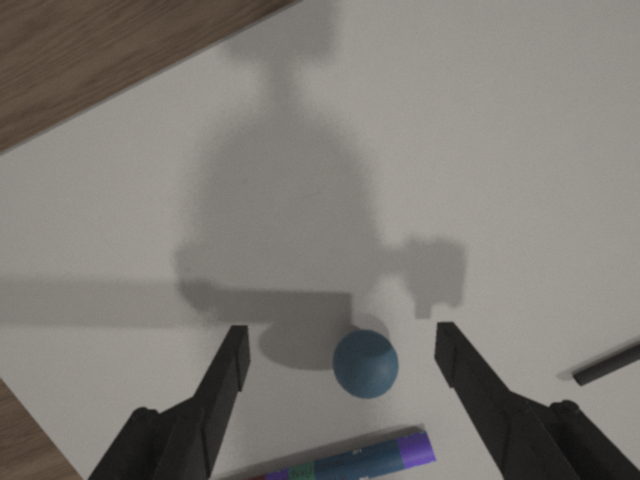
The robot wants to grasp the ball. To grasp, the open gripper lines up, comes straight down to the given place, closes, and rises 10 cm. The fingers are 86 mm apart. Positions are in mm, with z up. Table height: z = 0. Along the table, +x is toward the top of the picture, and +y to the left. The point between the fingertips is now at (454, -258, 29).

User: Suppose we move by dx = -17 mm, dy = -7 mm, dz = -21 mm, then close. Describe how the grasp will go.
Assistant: It's held firmly, and lifts cleanly.
